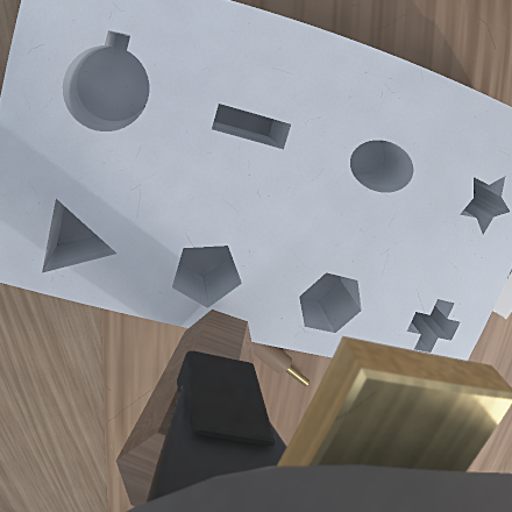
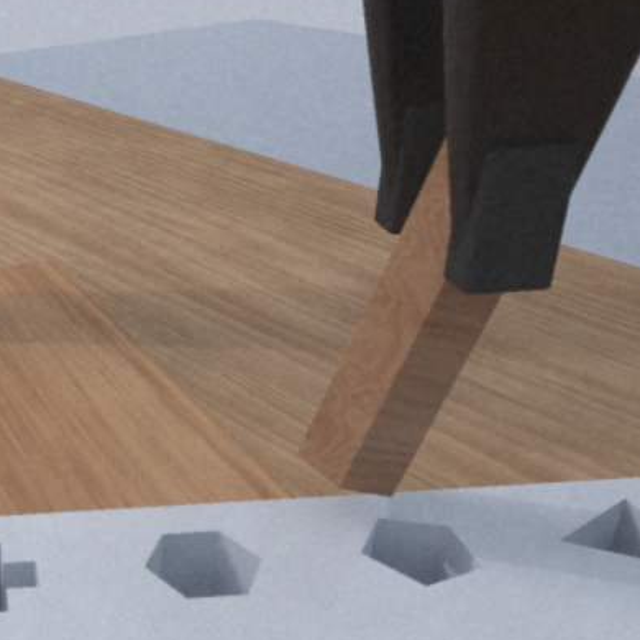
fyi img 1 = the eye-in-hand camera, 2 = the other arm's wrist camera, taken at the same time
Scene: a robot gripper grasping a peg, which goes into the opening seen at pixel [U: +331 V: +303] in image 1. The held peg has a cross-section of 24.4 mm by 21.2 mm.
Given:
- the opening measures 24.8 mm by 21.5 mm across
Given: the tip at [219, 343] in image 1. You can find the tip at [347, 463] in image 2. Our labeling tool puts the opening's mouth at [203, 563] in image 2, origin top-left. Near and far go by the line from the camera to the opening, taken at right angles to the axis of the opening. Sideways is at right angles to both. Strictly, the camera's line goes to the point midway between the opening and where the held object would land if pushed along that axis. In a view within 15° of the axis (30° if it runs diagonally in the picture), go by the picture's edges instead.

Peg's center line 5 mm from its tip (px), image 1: [217, 349]
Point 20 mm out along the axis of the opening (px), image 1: [348, 332]
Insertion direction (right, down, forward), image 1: [0.00, -0.33, 0.94]
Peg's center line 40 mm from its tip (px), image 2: [427, 305]
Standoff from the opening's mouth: 10.3 mm
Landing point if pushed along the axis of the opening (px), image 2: [341, 502]
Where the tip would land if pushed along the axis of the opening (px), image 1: [217, 328]

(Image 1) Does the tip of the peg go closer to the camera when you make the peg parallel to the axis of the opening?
Yes

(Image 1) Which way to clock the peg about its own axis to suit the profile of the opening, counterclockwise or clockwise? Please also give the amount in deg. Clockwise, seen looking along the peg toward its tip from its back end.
Counterclockwise, 1°

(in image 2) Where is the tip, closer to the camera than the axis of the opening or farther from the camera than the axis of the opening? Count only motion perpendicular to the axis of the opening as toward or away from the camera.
Farther

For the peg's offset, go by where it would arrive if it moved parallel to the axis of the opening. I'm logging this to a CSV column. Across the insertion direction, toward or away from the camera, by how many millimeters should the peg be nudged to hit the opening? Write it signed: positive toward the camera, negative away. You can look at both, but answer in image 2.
30.9
